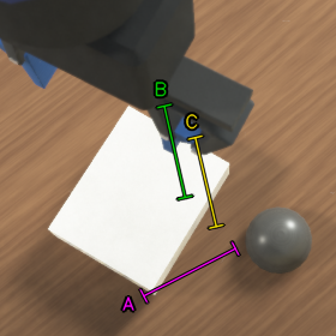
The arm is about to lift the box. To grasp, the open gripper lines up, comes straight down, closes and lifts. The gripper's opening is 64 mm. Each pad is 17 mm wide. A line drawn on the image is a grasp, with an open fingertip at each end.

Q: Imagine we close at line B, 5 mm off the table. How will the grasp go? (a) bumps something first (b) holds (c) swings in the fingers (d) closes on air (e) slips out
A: a
